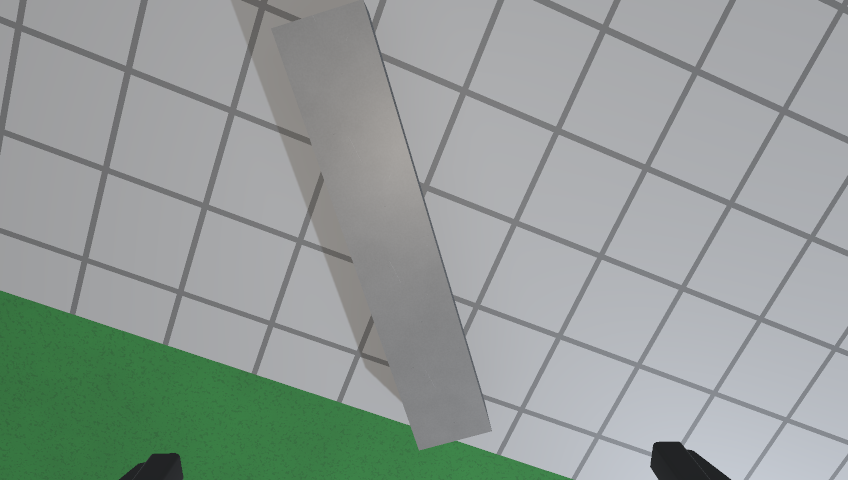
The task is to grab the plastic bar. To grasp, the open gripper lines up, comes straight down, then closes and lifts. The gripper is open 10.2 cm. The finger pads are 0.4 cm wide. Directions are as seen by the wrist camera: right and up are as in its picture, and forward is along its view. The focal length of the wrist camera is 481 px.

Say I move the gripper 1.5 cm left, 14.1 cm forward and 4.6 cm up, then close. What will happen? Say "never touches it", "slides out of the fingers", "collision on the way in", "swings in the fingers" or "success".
success

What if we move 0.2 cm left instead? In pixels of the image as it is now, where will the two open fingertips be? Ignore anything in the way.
(175, 465) and (643, 454)

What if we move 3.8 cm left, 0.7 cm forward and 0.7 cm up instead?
(33, 420) and (476, 411)

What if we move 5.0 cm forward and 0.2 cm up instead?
(260, 387) and (578, 380)

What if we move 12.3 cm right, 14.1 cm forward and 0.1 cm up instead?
(562, 334) and (759, 330)

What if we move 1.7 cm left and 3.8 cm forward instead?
(188, 405) and (533, 398)

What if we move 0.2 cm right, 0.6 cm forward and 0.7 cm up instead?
(206, 421) and (647, 411)
